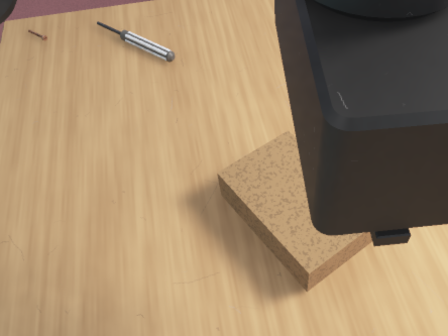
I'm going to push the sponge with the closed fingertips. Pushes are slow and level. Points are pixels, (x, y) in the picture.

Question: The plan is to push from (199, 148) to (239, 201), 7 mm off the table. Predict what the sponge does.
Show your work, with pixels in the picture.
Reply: In the picture, it goes mostly down.
The center of mass is at (296, 205). Projected to the push's height, it's at (296, 211).
The push's line passes left of the center of mass.
Pushing down, left of the center of mass, turns it counterclockwise.
Answer: It slides, and turns counterclockwise by about 20° (seen from above).
